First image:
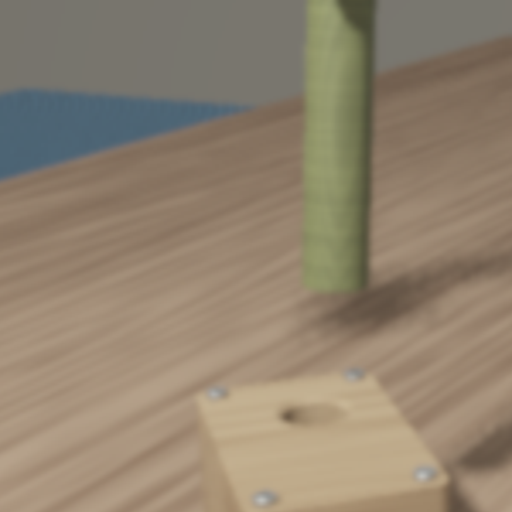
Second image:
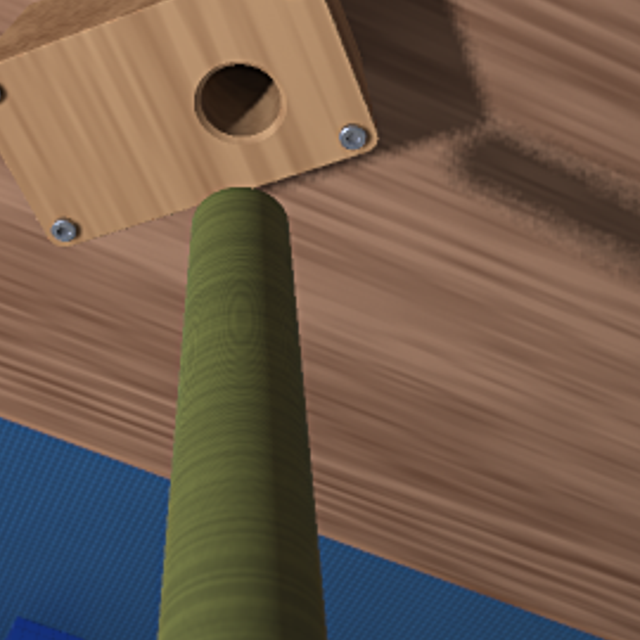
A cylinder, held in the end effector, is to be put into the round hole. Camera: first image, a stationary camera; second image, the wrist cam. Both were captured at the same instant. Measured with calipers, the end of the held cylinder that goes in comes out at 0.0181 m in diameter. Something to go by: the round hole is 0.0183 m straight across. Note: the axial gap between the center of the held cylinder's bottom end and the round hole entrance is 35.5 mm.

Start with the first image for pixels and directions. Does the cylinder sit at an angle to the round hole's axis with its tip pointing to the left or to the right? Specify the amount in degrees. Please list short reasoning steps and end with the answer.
Tip at (335, 284)
50 mm back along its center line: (339, 99)
If it were straight, that would be at (328, 100)
The difference has a component of 11.9 px to the right
At about 3.83 px/mm, that's 11.9 / 3.83 = 3.1 mm
Its back end leans asin(3.1 / 50) = 4° that way, so its tip points to the left
=> left, 4°
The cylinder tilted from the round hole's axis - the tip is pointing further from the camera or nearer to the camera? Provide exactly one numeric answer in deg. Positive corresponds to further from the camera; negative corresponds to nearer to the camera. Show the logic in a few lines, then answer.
If it were straight, the cylinder would be seen about 73° from end-on
It's seen about 76° from end-on
Its back end leans 76 - 73 = 3° further from the camera, so its tip points nearer to the camera
=> -3
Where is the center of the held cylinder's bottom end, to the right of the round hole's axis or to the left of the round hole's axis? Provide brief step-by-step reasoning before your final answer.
Tip at (335, 284), round hole at (314, 411)
Gap along the axis ≈ 35.5 mm
Pushed straight in, it lands at (340, 408)
Its miss has a component of 26.6 px to the right
Scale that way ≈ 3.7 px/mm
Offset = 26.6 / 3.7 = 7.2 mm
=> right
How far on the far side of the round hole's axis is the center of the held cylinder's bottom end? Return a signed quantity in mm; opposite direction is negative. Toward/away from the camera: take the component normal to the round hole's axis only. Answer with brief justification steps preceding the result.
The first image: tip at (335, 284), round hole at (314, 411)
The second image: tip at (240, 227), round hole at (240, 103)
Let g be the gap along the axis, d the offset away from the first image's camera, and s the offset to the right in the first image
s ≈ 7.2 mm
In the first image it looks 33.2 mm out along the axis: 0.93 g + 0.37 d = 33.2
In the second image it looks 2.5 mm across the axis (right is positive): 0.96 d + 0.27 s = 2.5
Solving: g = 35.5 mm, d = 0.6 mm
=> 0.6
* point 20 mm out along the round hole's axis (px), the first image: (311, 341)
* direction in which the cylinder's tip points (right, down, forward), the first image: [-0.04, 0.99, 0.15]
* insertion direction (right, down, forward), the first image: [0.02, 0.98, 0.20]
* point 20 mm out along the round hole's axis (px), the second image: (235, 150)
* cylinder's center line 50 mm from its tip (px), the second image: (241, 488)
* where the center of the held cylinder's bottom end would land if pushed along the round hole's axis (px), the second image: (248, 131)
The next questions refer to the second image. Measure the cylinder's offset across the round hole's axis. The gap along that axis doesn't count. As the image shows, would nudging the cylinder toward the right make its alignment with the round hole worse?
Yes
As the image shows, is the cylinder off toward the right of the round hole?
Yes
